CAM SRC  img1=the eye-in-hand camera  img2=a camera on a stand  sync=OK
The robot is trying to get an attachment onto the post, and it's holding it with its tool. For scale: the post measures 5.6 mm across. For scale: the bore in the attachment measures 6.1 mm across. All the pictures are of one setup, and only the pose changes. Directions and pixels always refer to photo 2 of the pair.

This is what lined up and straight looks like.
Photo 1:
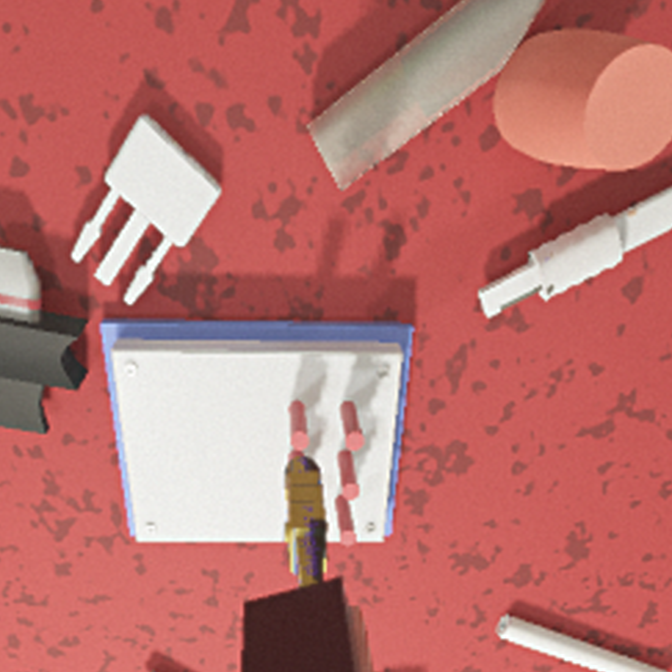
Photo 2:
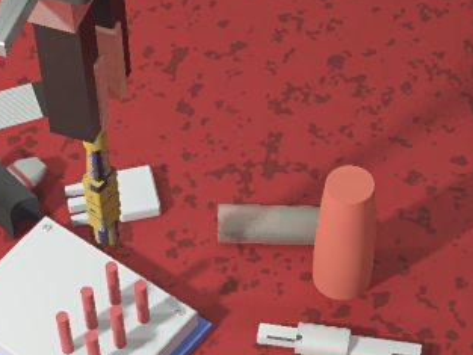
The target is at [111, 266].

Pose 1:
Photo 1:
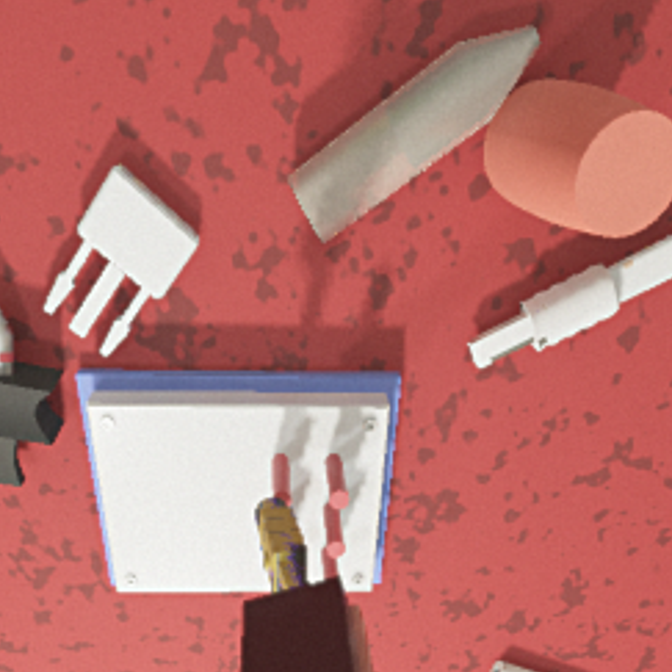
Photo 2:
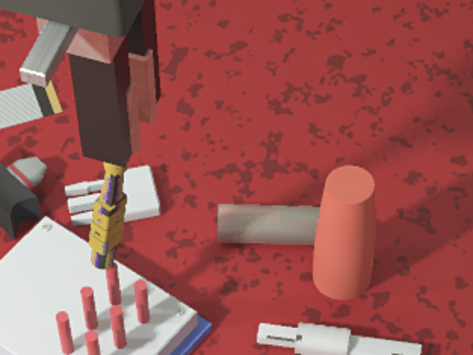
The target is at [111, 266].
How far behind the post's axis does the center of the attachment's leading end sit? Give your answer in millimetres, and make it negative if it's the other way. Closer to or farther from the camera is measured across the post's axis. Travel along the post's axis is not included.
0.6
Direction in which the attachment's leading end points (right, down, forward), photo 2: [-0.11, 0.52, 0.84]

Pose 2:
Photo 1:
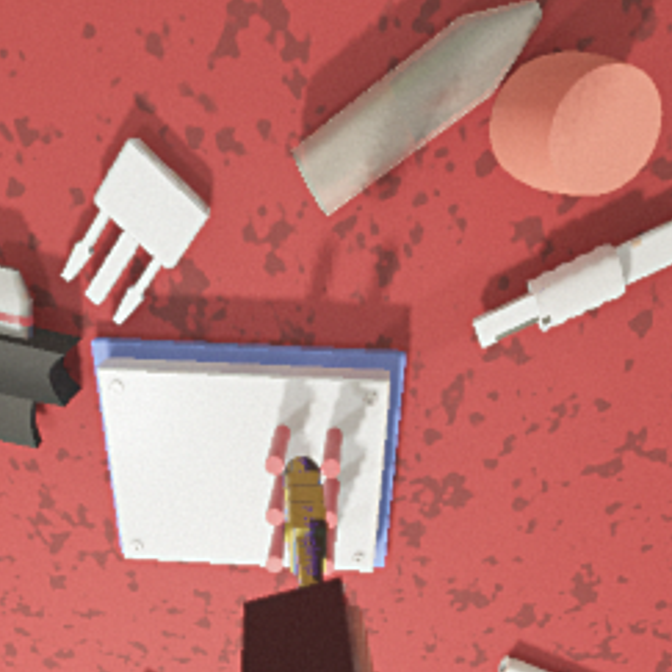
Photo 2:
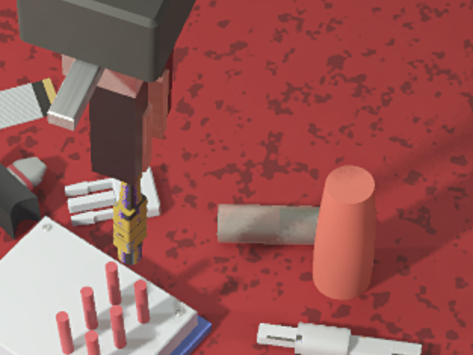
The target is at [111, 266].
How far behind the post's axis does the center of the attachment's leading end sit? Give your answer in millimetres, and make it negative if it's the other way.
-3.9
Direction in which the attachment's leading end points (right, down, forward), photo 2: [-0.01, 0.41, 0.91]

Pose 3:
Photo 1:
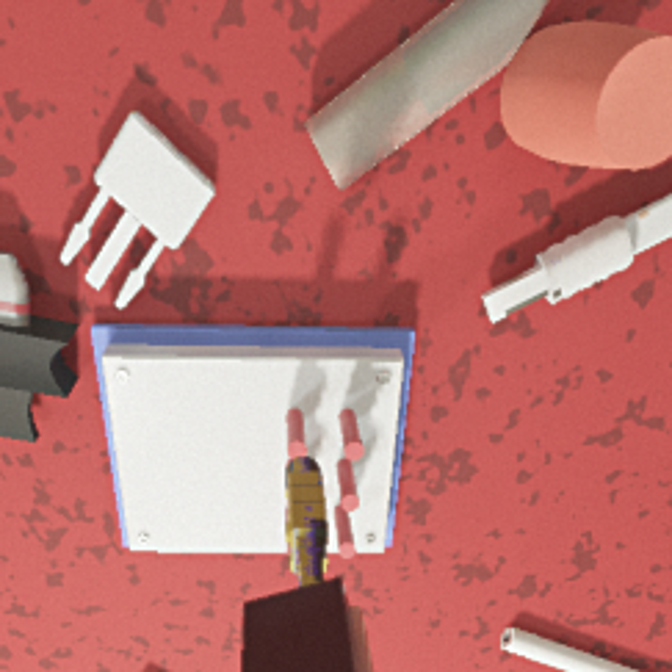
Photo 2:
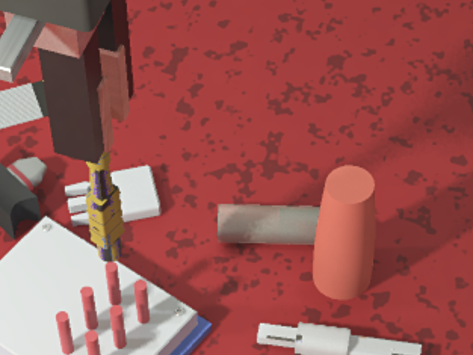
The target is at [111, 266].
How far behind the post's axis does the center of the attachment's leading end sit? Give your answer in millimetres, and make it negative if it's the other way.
-1.8
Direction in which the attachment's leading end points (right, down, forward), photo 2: [0.06, 0.49, 0.87]

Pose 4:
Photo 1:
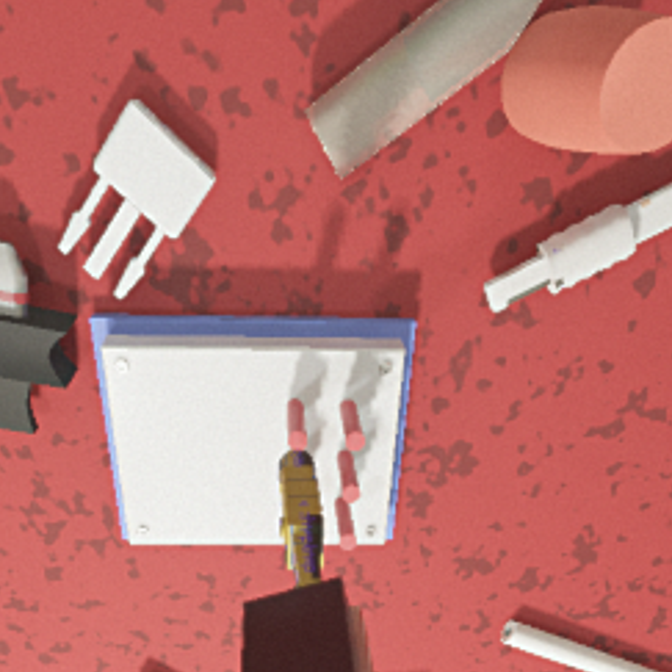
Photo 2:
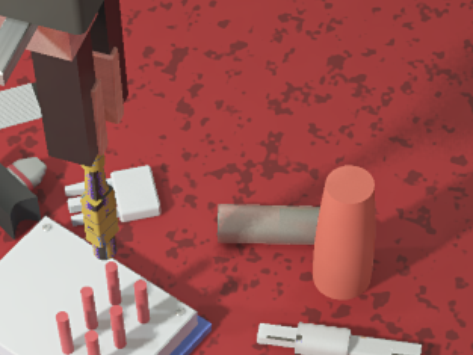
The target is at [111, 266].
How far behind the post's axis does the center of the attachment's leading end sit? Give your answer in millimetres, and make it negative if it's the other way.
-0.8
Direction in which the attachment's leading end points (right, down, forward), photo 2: [0.06, 0.47, 0.88]
